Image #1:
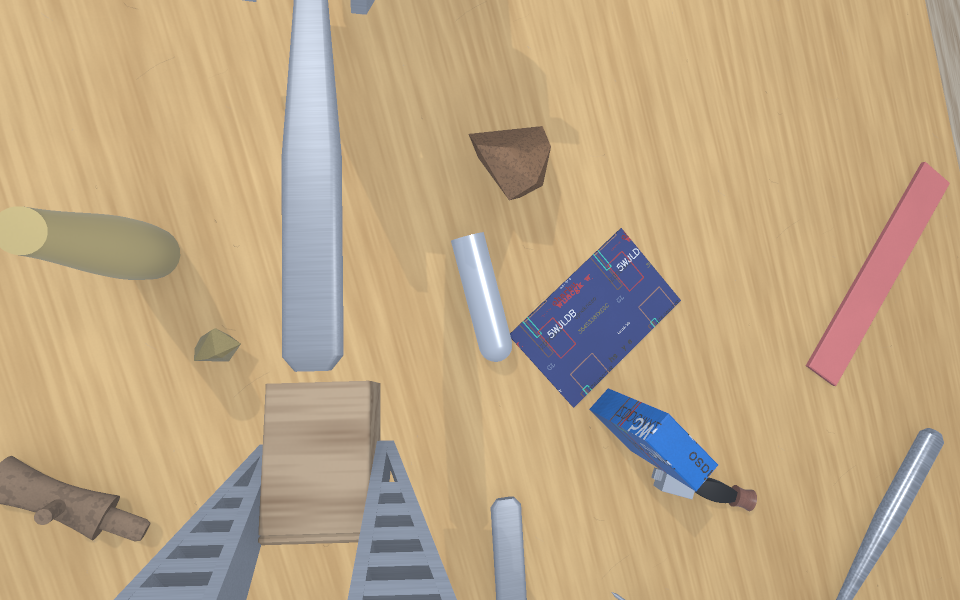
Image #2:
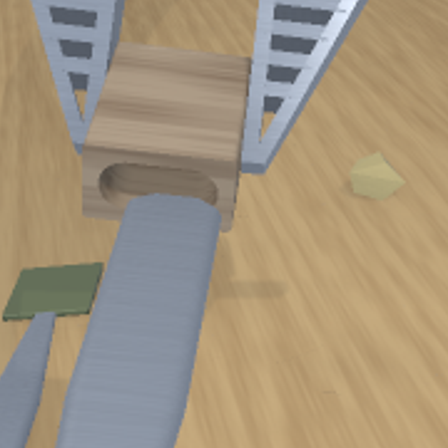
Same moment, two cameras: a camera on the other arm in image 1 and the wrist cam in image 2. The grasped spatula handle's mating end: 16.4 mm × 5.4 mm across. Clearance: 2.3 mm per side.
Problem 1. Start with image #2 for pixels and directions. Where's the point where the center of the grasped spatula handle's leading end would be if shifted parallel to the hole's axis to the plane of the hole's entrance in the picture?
[178, 192]

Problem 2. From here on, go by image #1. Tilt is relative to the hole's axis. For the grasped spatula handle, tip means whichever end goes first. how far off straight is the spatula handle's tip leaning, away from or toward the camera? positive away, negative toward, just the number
+7°

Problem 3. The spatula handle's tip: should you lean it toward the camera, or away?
toward

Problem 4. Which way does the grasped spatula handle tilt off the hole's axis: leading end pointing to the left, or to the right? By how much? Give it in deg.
Right, 2°

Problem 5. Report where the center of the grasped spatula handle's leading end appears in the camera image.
[313, 371]

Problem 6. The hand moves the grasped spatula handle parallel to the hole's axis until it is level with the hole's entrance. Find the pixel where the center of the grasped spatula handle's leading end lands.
[312, 384]

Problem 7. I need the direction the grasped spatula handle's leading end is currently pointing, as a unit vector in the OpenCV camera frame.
[0.03, 1.00, -0.08]

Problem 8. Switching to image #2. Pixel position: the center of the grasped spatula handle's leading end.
[176, 203]

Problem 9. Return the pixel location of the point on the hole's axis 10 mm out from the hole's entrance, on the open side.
[150, 222]

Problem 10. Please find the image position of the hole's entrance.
[158, 189]

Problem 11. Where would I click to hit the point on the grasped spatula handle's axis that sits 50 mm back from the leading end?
[135, 366]

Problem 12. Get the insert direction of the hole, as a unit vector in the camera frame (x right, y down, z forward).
[-0.04, -0.60, 0.80]

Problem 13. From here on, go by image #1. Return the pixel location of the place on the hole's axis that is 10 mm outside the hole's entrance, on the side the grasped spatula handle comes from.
[327, 346]

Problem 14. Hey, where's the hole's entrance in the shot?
[325, 383]

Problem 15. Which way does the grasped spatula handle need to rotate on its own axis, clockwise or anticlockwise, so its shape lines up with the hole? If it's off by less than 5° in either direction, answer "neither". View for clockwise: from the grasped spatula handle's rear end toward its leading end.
neither

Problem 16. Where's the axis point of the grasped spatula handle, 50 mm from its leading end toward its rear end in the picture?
[312, 188]
